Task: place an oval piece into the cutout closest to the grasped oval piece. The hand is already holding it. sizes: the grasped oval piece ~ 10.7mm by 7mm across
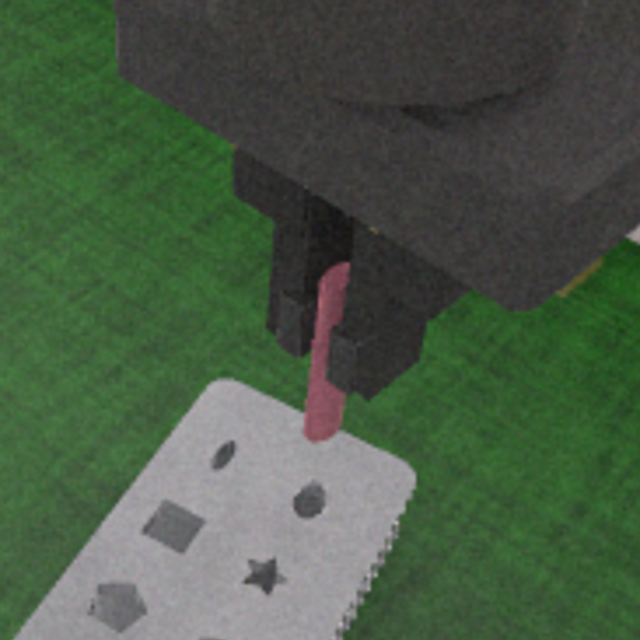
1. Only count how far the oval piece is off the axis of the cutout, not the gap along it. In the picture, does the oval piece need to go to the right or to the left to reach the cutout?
It needs to go to the right.
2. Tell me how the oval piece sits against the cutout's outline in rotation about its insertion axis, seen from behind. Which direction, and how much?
Clockwise, 17 degrees
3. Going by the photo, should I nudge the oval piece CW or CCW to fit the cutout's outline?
Nudge it 17° CCW.
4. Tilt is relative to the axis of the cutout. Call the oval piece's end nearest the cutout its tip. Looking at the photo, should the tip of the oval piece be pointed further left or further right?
It should be pointed further left.
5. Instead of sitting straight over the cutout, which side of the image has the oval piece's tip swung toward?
Right
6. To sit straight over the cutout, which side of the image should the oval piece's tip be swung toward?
Left
